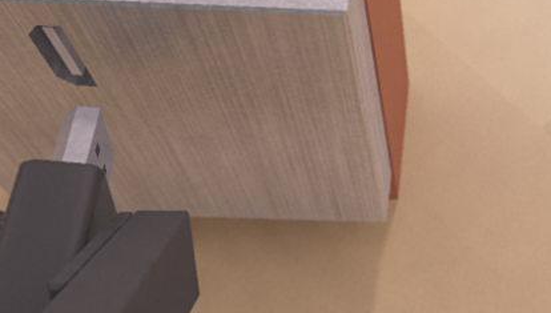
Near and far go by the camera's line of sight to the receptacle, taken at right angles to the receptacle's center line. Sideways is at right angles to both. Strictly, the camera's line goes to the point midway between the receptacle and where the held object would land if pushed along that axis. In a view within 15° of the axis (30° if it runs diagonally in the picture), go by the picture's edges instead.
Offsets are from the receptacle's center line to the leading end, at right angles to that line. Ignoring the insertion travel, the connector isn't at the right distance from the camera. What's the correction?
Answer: Bring it closer to the camera.

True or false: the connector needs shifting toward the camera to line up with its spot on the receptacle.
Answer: True

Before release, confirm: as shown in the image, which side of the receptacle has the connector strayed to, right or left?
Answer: Right

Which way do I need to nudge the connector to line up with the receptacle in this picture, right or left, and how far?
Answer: Left, 6.0 mm

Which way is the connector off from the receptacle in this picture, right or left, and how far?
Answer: Right, 6.0 mm

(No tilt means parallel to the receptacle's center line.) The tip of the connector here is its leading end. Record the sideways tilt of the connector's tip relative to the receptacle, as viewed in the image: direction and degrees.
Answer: Left, 2°

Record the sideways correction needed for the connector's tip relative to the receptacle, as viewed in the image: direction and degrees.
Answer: Right, 2°

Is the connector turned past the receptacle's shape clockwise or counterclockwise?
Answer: clockwise

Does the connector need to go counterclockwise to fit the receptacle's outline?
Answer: Yes

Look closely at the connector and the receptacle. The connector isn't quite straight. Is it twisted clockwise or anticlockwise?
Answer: clockwise
